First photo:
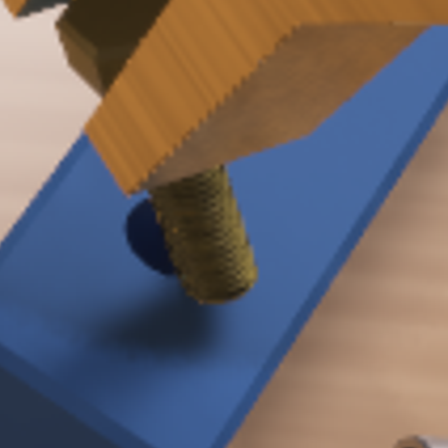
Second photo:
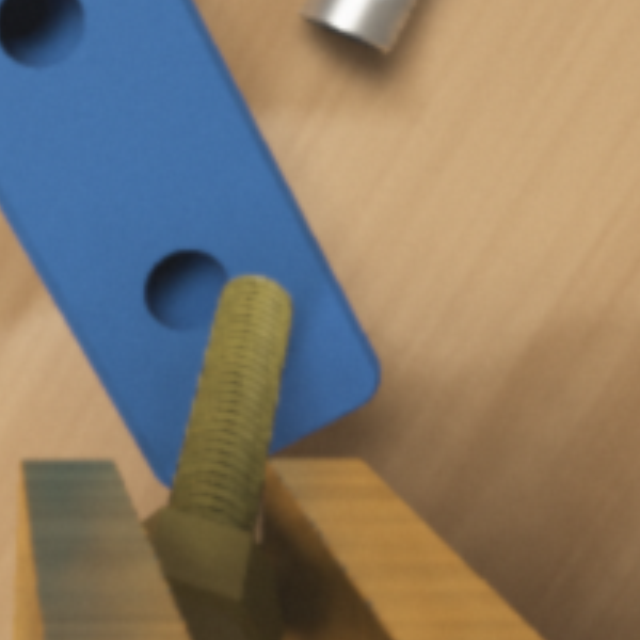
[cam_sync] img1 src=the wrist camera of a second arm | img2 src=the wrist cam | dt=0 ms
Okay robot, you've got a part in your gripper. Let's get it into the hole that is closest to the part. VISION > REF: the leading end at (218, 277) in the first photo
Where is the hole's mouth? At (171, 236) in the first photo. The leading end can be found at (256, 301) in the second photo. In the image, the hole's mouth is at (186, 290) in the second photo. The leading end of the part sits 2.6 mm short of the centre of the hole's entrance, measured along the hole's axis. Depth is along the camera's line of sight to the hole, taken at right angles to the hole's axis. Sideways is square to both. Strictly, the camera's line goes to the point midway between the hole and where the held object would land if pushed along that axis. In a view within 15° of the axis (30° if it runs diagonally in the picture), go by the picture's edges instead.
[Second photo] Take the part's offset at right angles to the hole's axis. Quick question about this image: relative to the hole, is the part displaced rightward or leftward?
It's displaced rightward.

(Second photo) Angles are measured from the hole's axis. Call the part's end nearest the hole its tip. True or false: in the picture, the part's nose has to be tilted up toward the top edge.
False

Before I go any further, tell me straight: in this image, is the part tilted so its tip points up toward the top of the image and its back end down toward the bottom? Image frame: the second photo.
Yes

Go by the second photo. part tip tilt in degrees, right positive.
25

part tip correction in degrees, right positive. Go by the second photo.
-25

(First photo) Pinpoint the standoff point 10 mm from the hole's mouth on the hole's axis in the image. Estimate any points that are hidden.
(217, 182)

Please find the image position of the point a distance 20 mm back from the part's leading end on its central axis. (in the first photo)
(165, 114)

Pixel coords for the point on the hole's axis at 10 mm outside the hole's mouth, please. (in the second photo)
(225, 338)

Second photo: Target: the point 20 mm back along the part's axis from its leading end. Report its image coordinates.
(217, 484)

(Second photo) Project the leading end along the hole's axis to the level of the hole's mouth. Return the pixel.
(245, 289)

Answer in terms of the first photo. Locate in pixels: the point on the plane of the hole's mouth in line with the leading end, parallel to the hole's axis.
(206, 290)

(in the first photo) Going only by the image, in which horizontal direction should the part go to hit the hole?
Leftward

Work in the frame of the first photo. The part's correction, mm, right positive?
-4.7 mm
